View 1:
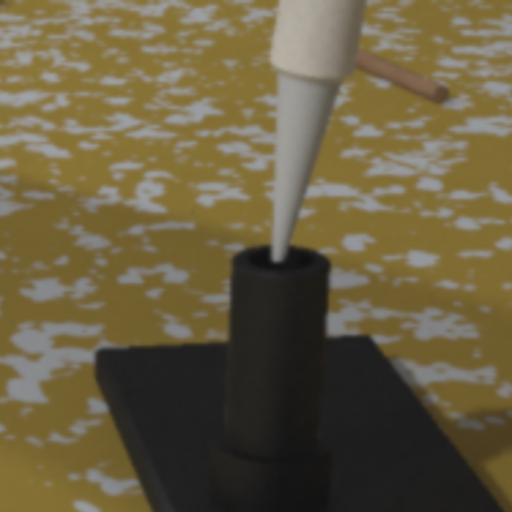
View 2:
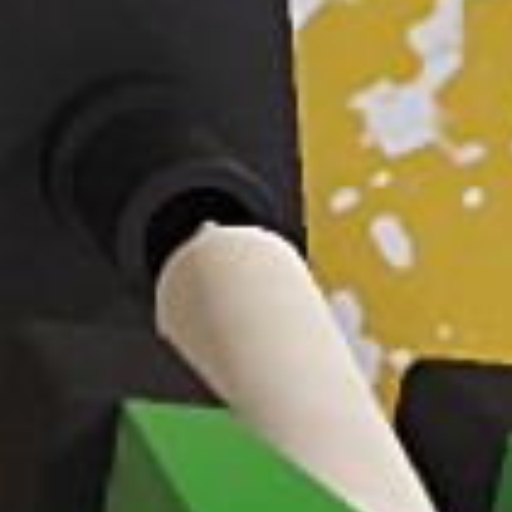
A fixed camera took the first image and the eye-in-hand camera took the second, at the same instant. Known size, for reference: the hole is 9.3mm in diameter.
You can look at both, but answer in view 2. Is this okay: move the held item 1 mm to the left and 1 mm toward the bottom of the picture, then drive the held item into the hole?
Not yet. Swing the held item's tail end 6.5° to the right, pivoting on its tip. Then make that move, and slide it straight in.

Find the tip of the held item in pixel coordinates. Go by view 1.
(278, 259)

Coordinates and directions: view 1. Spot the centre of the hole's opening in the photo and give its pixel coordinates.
(281, 259)

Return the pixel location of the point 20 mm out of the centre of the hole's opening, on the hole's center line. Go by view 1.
(289, 113)

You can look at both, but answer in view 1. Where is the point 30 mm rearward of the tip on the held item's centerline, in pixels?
(316, 39)

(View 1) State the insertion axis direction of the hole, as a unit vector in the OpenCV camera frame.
[0.00, 0.88, 0.48]

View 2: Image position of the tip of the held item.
(208, 232)

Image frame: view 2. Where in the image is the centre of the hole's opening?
(200, 243)

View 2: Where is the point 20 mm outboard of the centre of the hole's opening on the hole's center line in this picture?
(249, 300)

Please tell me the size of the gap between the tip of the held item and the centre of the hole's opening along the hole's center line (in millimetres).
0 mm

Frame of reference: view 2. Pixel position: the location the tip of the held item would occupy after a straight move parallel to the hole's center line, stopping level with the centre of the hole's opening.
(207, 232)

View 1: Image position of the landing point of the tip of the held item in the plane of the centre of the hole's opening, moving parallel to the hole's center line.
(278, 261)
